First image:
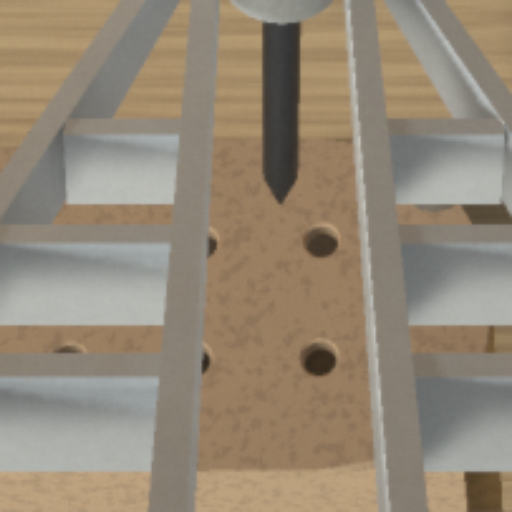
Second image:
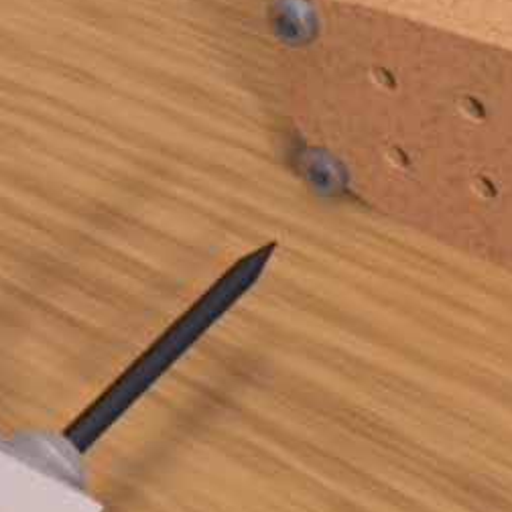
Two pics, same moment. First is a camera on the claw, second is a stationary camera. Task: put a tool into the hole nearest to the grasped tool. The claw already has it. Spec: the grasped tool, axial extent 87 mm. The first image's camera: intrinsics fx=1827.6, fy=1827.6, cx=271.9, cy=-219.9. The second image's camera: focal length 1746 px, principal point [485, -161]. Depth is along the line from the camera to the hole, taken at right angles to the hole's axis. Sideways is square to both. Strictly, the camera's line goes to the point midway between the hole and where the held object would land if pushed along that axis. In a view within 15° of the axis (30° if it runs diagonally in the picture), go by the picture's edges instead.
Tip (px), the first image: [280, 202]
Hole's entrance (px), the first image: [319, 357]
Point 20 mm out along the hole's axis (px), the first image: [299, 263]
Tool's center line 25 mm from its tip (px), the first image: [281, 37]
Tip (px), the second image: [275, 241]
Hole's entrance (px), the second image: [382, 78]
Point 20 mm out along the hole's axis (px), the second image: [282, 187]
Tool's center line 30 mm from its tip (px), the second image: [75, 439]
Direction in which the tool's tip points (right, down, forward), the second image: [0.60, -0.52, 0.61]
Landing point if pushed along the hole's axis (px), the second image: [396, 106]
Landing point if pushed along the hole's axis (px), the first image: [305, 320]
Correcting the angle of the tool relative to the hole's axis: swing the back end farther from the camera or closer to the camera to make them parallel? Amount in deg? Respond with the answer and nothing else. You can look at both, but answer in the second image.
Closer, 6°
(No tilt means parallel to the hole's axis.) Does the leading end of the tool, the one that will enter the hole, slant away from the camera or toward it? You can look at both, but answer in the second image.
toward
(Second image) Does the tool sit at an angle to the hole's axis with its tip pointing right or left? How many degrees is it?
Right, 3°
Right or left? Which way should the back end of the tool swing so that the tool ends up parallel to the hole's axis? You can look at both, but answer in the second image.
Right
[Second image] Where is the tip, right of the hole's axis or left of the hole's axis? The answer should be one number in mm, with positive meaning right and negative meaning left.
4
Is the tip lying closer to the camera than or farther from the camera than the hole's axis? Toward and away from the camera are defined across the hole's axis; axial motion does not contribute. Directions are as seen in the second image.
Farther
